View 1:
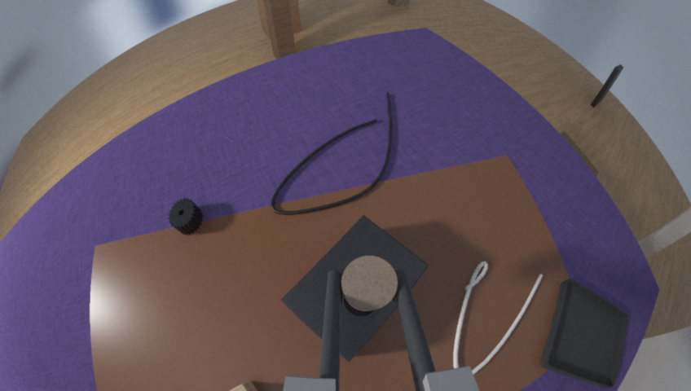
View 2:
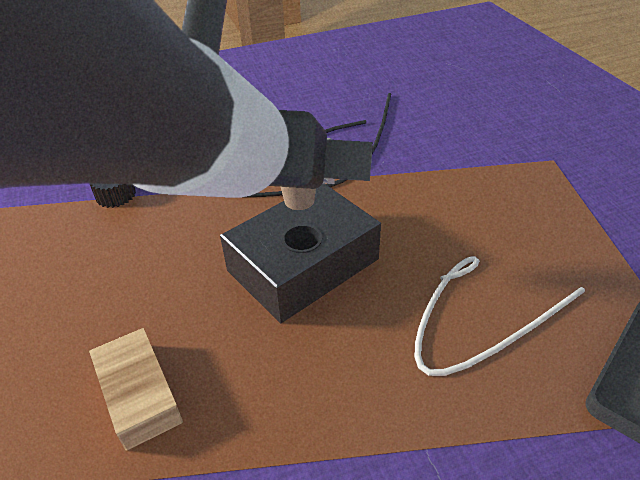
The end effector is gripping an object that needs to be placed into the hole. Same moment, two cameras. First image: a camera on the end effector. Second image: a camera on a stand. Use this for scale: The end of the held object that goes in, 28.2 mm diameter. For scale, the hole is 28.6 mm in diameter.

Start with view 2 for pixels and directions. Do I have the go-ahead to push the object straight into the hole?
Yes. It's lined up and straight, so guide it straight in.
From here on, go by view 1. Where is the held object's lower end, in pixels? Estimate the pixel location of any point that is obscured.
(364, 293)
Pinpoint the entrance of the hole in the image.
(361, 299)
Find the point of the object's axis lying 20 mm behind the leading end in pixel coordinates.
(366, 288)
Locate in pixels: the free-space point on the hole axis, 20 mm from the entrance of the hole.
(362, 296)
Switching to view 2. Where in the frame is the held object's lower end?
(299, 200)
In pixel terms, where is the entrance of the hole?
(301, 237)
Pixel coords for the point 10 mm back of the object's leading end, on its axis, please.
(298, 190)
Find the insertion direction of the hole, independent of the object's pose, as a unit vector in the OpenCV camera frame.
[0.03, 0.72, 0.69]
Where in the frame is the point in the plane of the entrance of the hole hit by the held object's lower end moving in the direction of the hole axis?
(301, 237)
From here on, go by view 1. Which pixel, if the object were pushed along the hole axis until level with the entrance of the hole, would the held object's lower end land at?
(361, 299)
